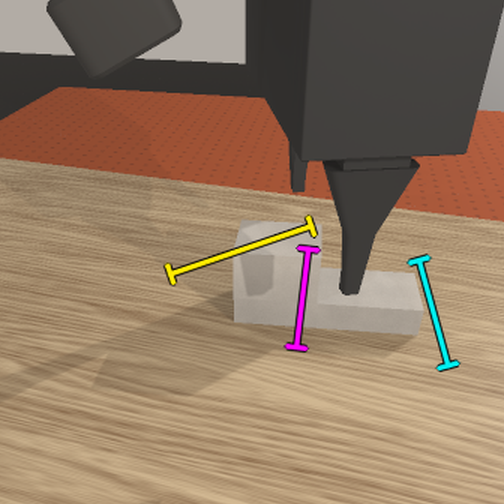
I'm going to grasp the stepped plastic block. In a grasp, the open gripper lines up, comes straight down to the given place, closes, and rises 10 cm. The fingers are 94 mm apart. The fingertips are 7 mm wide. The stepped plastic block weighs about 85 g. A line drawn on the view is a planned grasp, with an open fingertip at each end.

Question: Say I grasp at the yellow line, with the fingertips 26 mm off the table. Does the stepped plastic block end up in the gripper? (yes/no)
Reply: no
